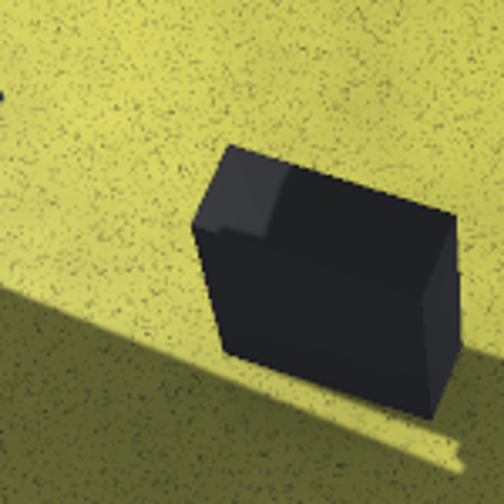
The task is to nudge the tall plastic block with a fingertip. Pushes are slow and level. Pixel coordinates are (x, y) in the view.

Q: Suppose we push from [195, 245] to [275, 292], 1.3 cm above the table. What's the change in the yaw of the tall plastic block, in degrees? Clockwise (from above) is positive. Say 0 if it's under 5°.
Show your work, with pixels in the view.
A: In the view, it goes mostly right.
The center of mass is at [333, 287]. Projected to the push's height, it's at [340, 330].
The push's line passes through the center of mass.
Pushing right, through the center of mass, slides it with almost no turn.
Answer: 0
